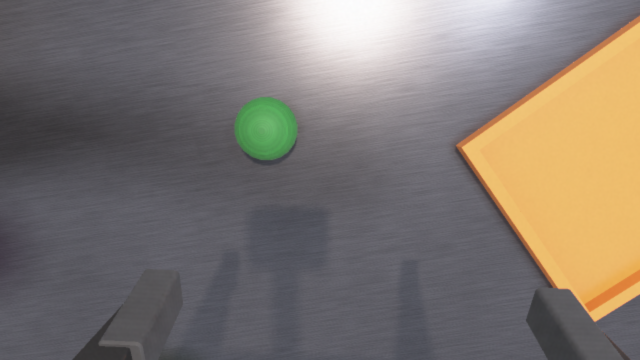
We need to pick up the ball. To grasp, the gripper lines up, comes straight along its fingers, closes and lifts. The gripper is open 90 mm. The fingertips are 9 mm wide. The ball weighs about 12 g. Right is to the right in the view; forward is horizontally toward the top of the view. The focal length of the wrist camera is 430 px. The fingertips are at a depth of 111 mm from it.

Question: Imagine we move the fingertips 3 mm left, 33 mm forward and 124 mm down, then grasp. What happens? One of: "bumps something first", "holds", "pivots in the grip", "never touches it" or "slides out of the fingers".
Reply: bumps something first
